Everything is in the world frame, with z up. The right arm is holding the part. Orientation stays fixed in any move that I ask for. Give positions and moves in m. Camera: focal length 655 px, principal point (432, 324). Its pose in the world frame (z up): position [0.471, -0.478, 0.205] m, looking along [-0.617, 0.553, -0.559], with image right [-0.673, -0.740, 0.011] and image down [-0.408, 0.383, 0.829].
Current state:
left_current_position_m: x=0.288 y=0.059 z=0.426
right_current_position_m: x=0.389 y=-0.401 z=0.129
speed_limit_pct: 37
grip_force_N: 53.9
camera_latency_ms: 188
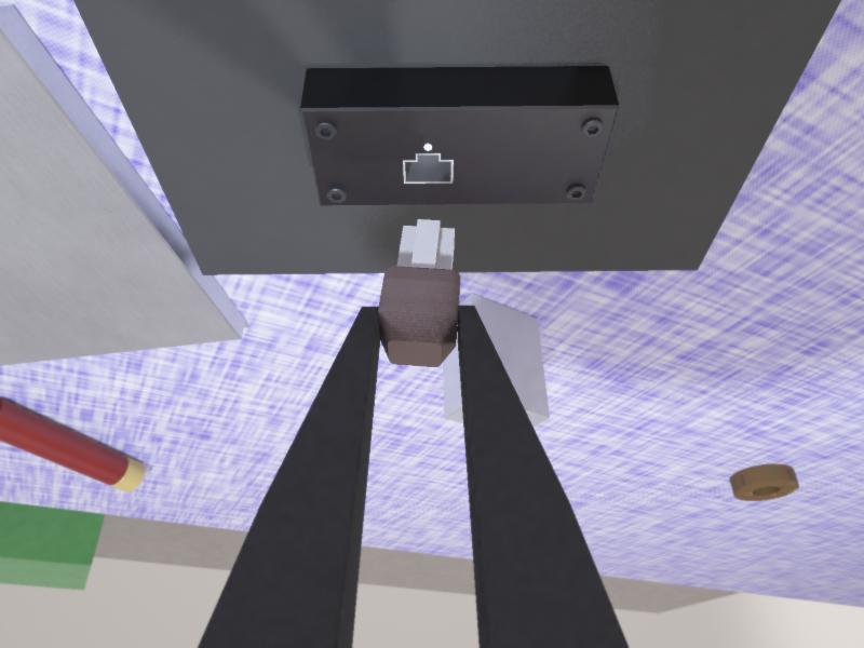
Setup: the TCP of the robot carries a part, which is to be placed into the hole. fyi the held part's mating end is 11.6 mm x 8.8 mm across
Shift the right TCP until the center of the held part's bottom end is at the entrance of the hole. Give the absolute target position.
x=0.384 y=-0.396 z=0.100
